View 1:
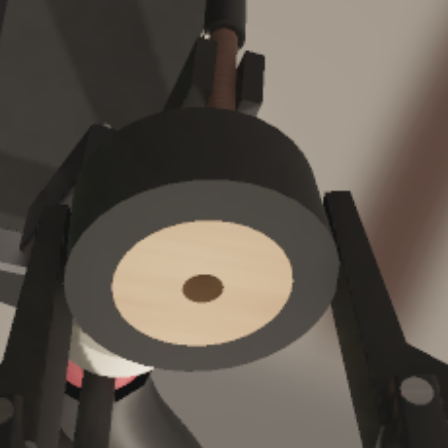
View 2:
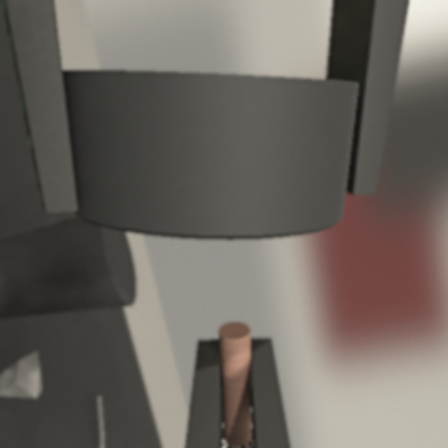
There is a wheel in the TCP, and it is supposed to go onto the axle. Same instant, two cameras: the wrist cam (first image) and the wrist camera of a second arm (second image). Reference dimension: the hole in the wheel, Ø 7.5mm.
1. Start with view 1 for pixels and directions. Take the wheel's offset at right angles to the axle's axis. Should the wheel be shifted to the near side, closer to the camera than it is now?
No
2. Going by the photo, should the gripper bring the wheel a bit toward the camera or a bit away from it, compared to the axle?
A bit away from the camera, 1.4 mm.
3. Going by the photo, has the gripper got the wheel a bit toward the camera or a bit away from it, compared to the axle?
A bit toward the camera, 1.4 mm.
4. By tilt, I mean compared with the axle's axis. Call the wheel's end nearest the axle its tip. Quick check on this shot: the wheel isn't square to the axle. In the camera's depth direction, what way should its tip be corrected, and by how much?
Toward the camera, 11°
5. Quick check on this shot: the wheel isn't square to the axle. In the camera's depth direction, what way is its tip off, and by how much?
Away from the camera, 11°
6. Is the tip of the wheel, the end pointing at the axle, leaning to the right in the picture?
No
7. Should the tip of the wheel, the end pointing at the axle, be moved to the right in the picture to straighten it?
Yes
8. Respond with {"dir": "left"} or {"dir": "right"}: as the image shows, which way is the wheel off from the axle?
{"dir": "left"}
